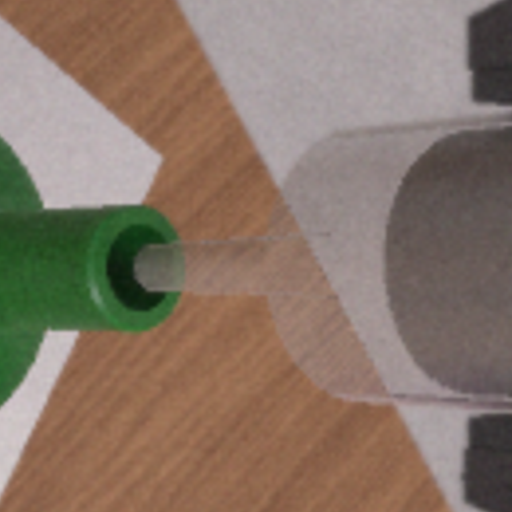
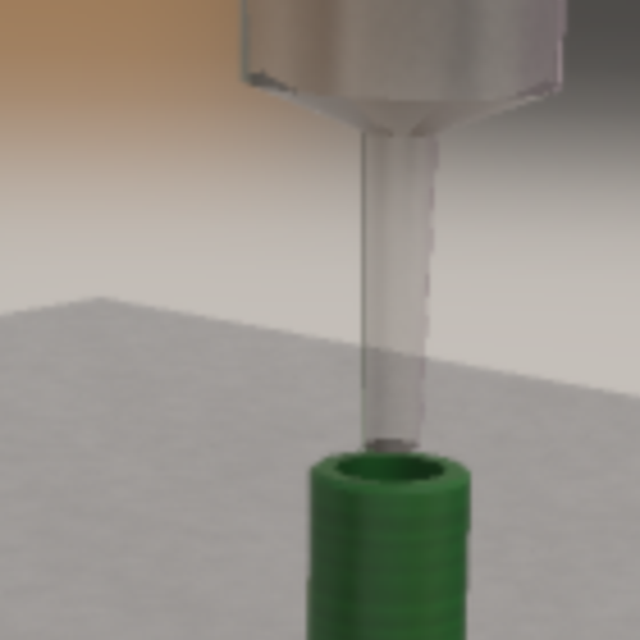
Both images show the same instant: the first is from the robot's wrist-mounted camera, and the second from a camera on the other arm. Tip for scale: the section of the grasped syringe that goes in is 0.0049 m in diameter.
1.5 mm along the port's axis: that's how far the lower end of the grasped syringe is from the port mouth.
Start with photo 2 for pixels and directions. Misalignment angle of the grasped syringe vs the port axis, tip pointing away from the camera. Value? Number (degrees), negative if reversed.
0.0
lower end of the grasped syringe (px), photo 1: (152, 267)
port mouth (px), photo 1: (140, 267)
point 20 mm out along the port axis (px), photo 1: (316, 265)
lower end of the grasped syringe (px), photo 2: (391, 446)
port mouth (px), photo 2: (390, 467)
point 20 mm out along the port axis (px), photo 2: (398, 160)
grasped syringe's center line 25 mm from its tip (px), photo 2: (401, 53)
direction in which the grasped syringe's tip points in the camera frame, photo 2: [-0.03, 0.92, 0.39]
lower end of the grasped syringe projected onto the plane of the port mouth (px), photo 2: (390, 467)
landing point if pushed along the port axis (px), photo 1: (140, 267)
